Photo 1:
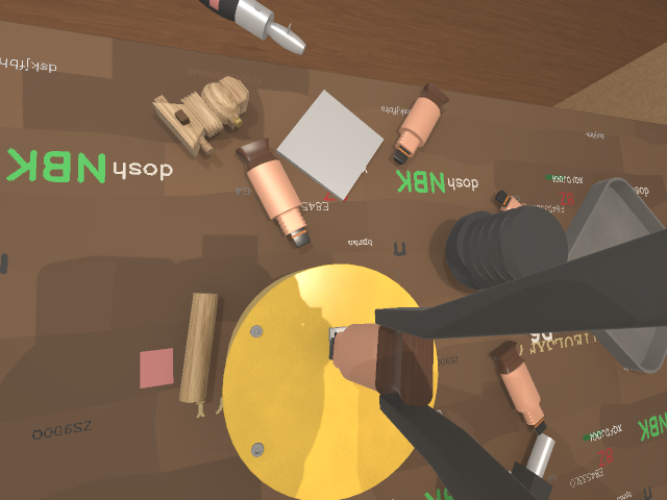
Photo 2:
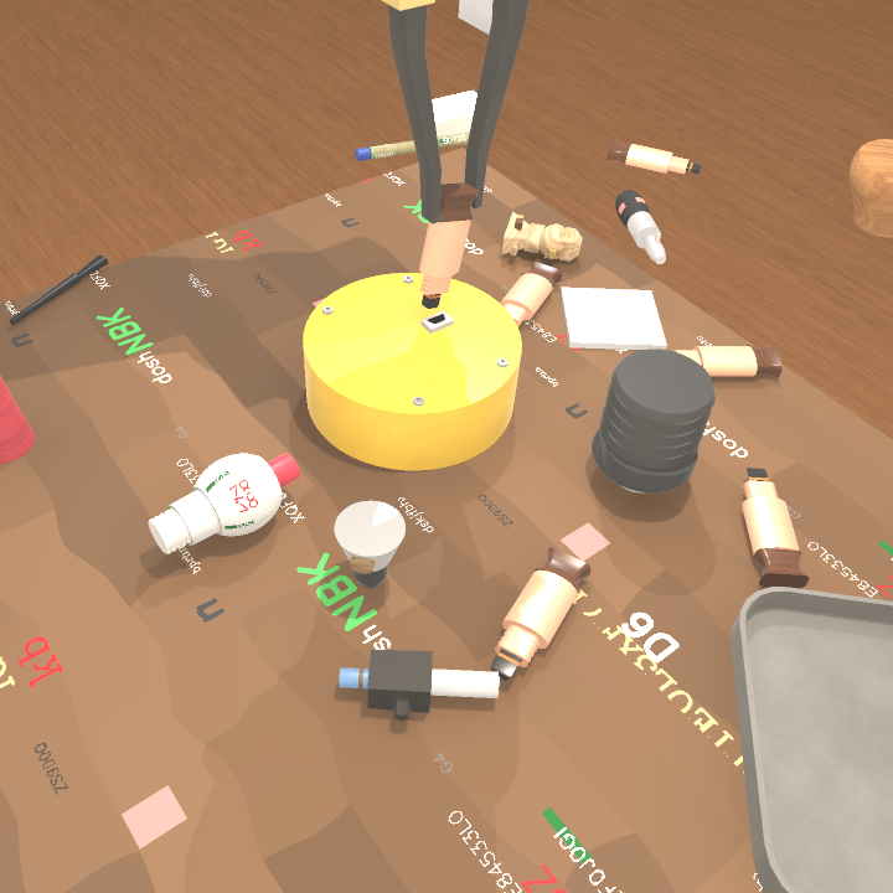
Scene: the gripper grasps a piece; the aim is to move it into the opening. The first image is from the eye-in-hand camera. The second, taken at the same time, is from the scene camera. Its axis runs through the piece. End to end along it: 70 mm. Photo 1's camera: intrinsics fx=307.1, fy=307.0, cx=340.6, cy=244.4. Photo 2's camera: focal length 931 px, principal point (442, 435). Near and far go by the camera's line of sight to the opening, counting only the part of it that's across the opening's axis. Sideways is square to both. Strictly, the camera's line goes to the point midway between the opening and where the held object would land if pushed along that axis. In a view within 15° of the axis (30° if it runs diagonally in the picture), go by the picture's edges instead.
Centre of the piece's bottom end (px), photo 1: (333, 348)
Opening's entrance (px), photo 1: (339, 343)
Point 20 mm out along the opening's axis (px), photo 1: (353, 351)
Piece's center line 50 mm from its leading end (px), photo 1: (383, 356)
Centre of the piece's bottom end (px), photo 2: (431, 306)
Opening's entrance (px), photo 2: (437, 319)
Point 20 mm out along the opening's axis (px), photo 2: (439, 288)
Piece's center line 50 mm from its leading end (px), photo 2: (449, 224)
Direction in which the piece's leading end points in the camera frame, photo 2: [-0.19, 0.71, 0.68]
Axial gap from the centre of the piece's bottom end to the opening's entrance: 5.9 mm
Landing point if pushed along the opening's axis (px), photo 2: (430, 315)
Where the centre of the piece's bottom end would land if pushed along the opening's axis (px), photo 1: (330, 346)
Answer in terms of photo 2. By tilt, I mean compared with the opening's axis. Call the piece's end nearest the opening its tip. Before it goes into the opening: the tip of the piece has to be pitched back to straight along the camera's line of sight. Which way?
Away from the lens
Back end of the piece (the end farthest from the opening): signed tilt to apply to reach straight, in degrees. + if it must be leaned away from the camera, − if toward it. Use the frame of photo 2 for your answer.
-2°
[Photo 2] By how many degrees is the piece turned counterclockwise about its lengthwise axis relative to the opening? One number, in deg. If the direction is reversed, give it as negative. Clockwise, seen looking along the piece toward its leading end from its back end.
-11
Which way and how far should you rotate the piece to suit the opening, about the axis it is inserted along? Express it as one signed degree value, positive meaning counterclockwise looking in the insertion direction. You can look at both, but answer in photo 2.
+11°
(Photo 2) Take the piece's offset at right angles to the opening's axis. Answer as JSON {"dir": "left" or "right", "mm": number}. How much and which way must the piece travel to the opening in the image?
{"dir": "right", "mm": 3.9}
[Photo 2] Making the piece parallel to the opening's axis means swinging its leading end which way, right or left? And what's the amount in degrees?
Right, 8 degrees
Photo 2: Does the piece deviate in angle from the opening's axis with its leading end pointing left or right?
Left
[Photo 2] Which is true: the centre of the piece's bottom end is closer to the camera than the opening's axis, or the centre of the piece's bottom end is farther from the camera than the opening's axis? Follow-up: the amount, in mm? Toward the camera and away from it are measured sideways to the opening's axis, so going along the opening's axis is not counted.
Farther, 3.4 mm
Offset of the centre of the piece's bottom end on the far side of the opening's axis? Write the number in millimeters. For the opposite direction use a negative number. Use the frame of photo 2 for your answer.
3.4
